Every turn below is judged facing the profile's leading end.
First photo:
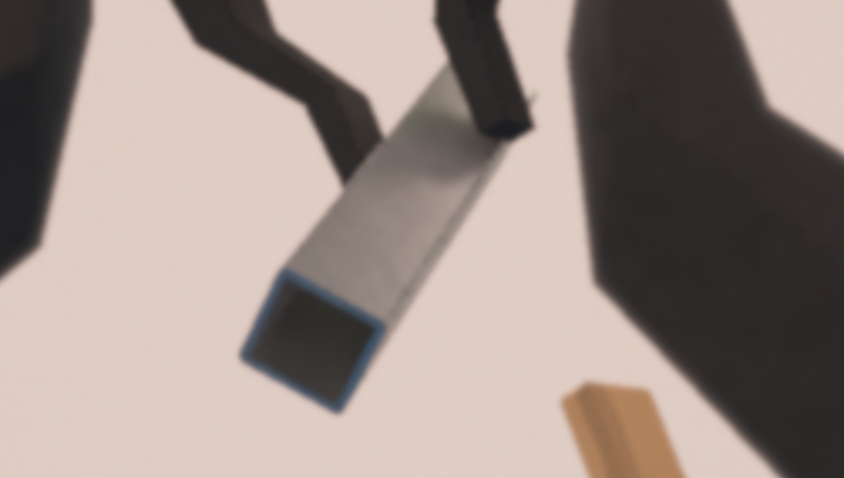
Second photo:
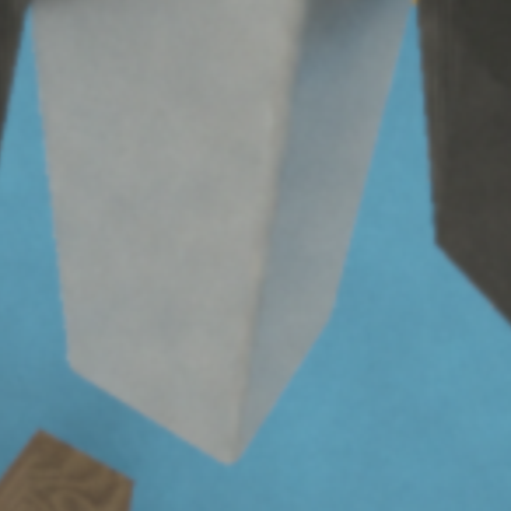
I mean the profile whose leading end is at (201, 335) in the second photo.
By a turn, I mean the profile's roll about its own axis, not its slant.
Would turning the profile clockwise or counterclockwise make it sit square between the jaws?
clockwise
